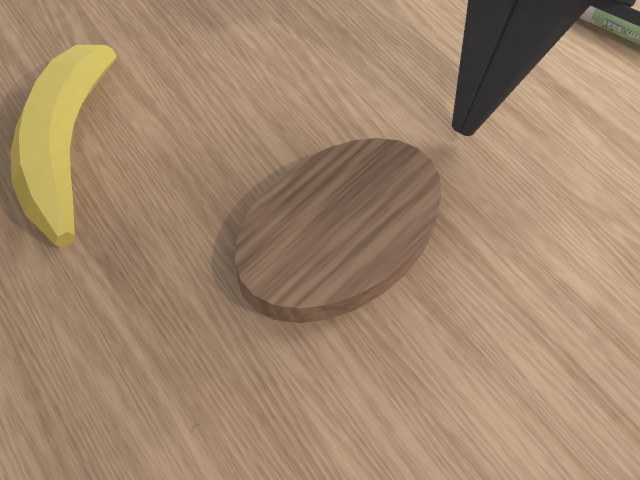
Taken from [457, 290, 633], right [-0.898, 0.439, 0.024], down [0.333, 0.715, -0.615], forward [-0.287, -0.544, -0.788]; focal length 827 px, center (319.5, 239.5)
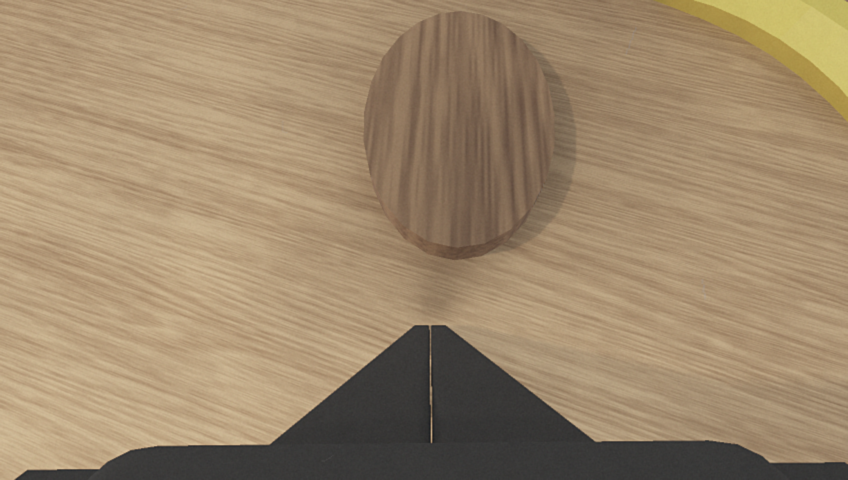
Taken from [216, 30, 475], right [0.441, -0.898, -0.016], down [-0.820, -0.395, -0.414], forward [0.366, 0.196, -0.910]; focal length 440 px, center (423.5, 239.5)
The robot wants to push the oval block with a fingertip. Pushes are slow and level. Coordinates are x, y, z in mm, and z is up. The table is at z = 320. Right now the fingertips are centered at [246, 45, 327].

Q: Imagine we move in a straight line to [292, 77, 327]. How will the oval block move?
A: It slides, and turns clockwise by about 10° (seen from above).

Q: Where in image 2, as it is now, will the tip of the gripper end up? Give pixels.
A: [407, 191]

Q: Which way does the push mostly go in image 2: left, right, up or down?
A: up

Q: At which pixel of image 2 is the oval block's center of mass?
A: [457, 122]
